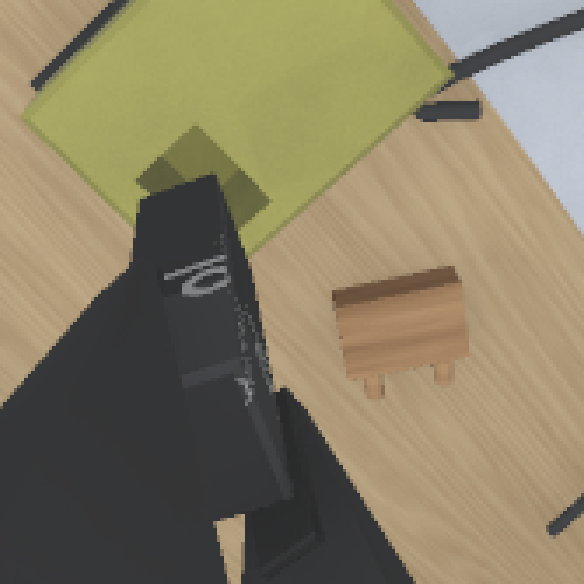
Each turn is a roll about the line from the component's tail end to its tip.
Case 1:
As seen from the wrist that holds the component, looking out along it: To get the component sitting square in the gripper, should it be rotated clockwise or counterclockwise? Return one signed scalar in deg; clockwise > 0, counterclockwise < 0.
-23.3
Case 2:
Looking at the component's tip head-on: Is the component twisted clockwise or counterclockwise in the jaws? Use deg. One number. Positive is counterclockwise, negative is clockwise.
23.3
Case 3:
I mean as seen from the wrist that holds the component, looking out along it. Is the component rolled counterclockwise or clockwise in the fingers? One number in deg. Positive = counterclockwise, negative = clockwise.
-23.3
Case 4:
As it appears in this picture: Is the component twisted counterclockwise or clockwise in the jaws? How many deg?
23.3° clockwise
